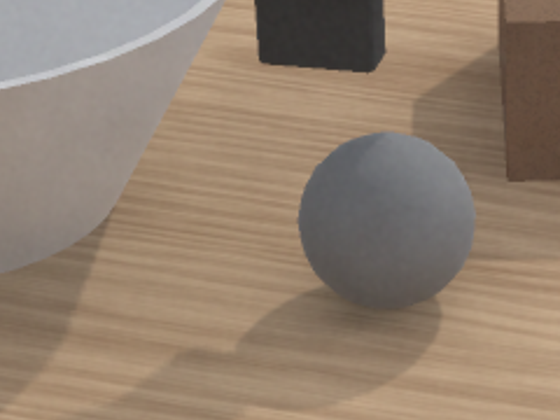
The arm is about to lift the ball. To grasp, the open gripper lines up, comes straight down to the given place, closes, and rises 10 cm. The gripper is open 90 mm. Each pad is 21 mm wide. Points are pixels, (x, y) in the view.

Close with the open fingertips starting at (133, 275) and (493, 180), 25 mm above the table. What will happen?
It's held firmly, and lifts cleanly.
